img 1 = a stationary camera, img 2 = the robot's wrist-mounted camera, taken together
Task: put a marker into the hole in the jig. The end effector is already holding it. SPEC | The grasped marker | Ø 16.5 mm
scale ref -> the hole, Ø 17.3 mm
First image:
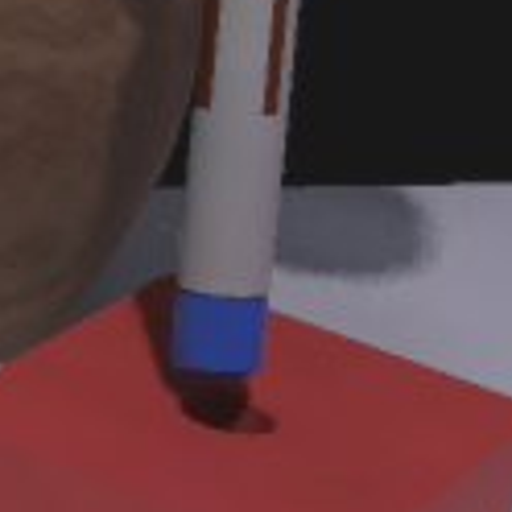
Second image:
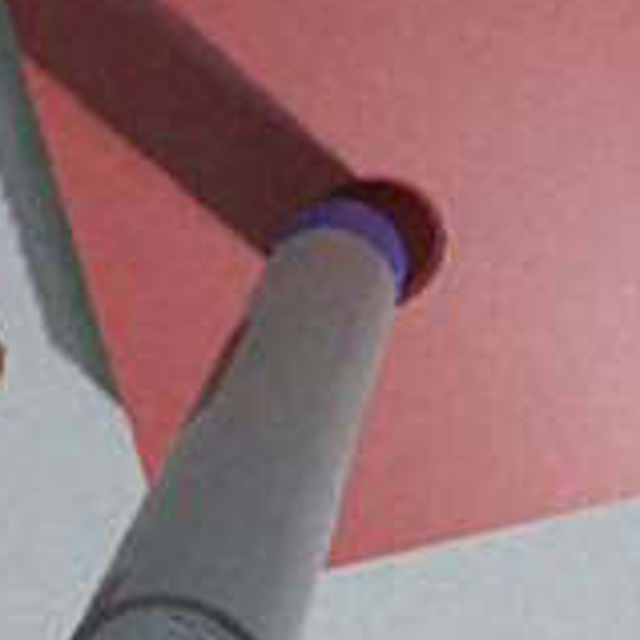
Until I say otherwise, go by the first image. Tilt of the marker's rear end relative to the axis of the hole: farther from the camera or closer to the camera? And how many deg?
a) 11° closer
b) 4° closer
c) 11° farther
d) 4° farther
c

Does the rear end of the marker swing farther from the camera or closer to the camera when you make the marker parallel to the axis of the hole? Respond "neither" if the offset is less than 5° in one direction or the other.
closer

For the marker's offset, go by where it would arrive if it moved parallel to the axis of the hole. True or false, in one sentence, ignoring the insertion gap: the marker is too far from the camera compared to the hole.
True, it is too far from the camera.

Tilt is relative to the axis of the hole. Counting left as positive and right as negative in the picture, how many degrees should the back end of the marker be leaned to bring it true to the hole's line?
-8°

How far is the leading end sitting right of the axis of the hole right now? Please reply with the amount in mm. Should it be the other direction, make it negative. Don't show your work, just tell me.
-3.9
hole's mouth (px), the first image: [228, 410]
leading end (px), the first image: [215, 368]
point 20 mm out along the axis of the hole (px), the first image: [252, 308]
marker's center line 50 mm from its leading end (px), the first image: [242, 89]
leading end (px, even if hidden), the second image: [340, 260]
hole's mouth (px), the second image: [372, 243]
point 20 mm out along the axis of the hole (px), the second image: [392, 302]
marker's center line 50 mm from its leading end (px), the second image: [287, 393]
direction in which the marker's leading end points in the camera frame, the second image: [0.17, -0.29, 0.94]
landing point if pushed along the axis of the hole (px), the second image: [335, 243]
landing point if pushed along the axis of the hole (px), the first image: [208, 399]

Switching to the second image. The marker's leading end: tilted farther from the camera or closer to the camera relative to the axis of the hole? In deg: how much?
farther, 9°

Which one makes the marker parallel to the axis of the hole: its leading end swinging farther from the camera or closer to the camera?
closer
